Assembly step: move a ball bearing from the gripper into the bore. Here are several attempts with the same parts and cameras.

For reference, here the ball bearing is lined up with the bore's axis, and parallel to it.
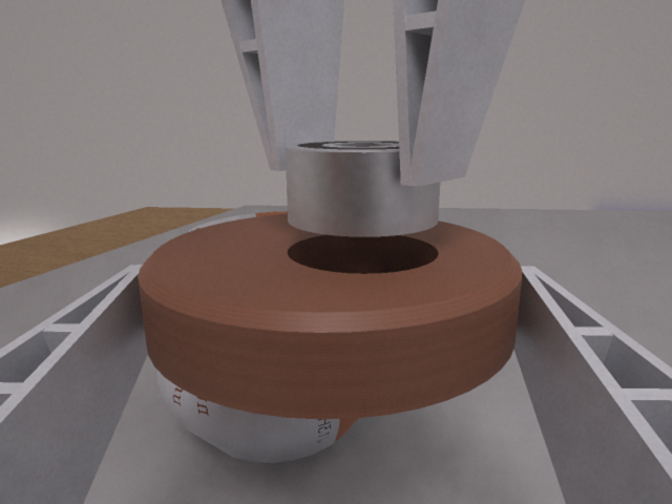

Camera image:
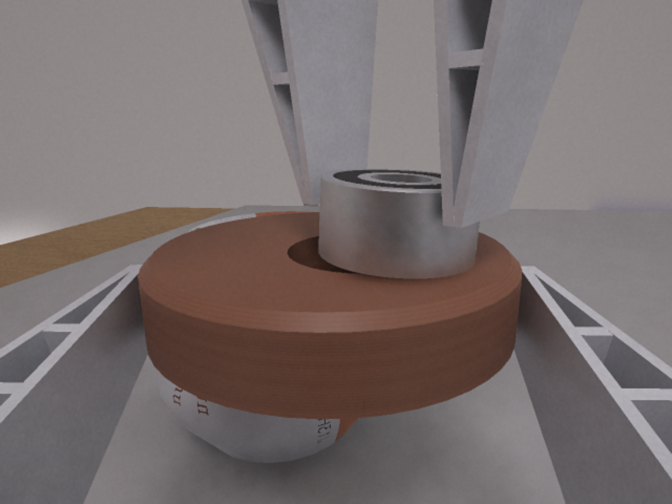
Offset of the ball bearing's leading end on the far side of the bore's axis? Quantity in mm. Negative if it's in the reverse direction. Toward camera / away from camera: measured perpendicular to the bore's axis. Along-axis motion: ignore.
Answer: -4.8
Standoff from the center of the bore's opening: 0.8 mm

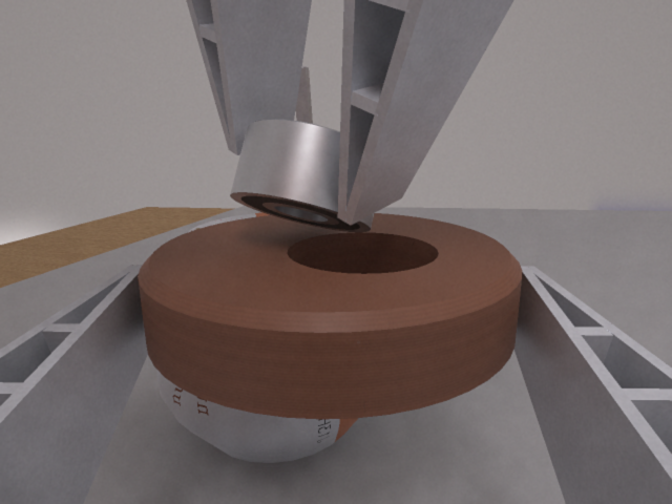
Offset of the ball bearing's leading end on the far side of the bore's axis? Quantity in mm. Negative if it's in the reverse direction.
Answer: +4.7
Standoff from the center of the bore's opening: 6.8 mm

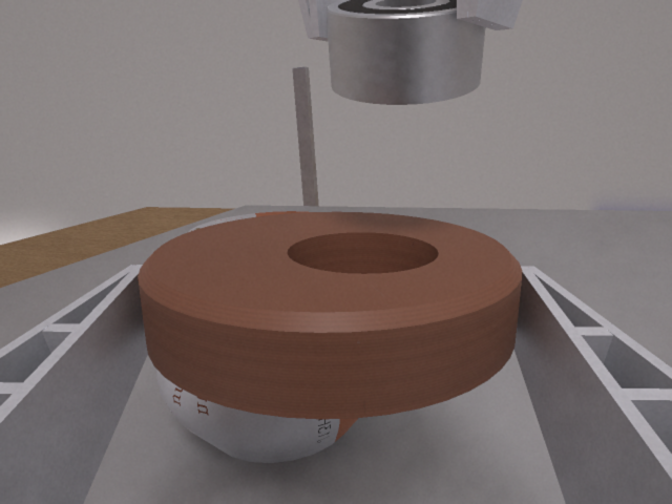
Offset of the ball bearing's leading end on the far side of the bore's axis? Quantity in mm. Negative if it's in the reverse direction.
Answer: +9.8
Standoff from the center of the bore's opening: 33.8 mm

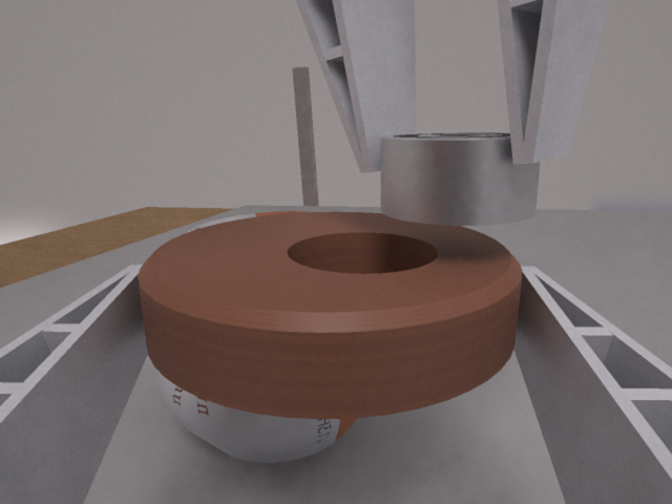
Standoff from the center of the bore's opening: 8.4 mm

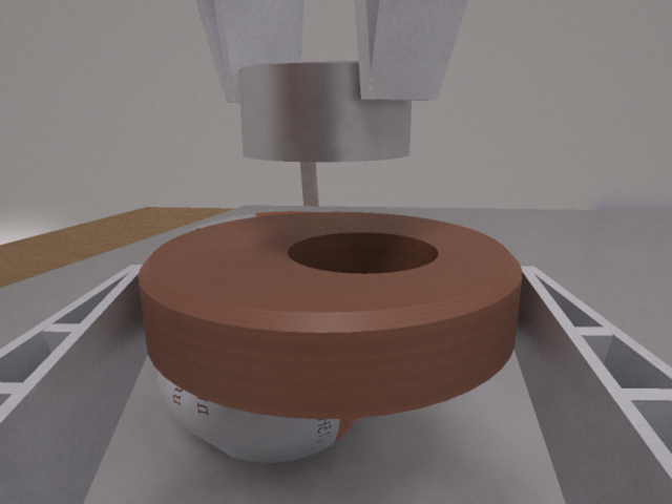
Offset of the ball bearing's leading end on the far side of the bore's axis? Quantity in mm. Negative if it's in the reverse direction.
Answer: -6.3
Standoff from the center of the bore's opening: 20.3 mm
